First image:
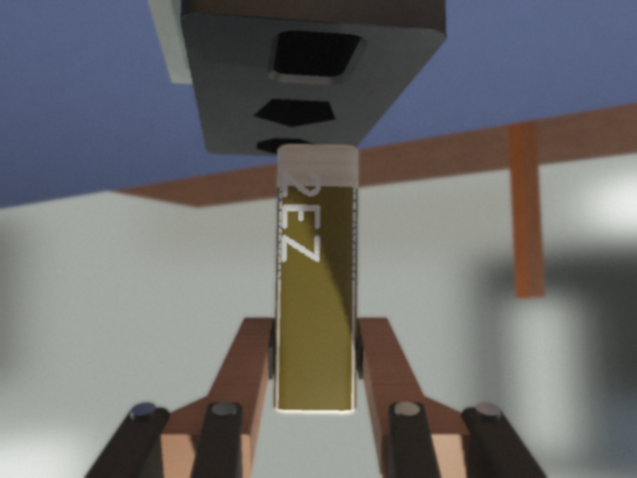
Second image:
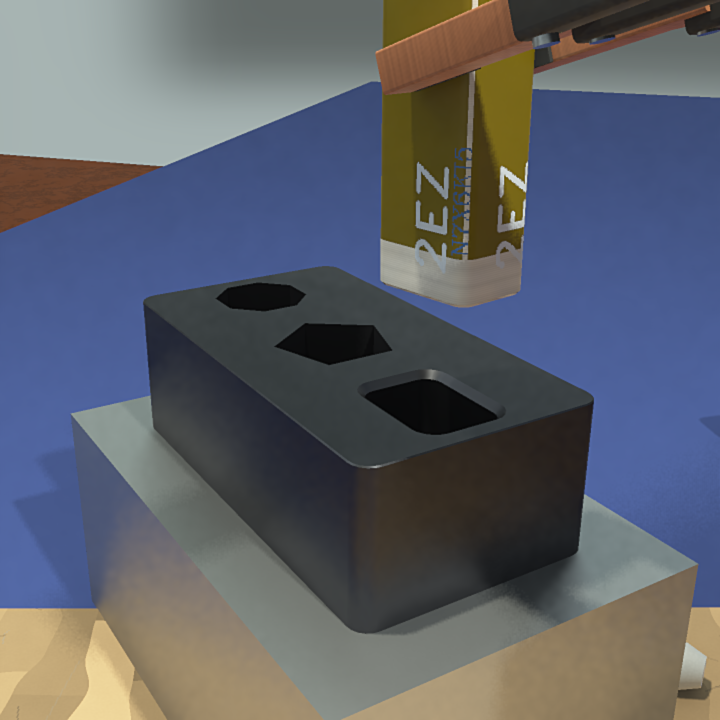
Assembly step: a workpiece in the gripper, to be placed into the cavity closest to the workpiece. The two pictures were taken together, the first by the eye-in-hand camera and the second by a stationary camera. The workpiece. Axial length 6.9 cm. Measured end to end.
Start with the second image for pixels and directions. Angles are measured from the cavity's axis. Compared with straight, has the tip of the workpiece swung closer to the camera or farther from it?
closer
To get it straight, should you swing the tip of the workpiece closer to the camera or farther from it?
farther
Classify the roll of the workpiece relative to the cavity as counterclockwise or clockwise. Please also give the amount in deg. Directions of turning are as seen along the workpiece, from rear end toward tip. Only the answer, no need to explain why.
9 deg counterclockwise
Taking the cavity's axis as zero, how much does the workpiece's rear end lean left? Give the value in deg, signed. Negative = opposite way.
0
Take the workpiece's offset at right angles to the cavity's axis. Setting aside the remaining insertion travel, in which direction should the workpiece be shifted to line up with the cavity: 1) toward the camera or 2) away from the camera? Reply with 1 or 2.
2
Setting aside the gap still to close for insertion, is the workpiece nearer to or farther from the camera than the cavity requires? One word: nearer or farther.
nearer
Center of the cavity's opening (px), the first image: [314, 60]
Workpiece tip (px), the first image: [318, 157]
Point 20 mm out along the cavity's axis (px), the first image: [314, 123]
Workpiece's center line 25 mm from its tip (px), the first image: [316, 242]
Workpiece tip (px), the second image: [449, 287]
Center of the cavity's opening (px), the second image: [430, 399]
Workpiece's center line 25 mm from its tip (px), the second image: [452, 183]
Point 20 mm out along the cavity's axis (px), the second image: [432, 326]
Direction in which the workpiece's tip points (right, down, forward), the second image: [0.00, 0.94, 0.35]
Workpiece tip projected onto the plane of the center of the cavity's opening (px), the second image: [443, 408]
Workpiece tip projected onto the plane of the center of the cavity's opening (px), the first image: [317, 52]
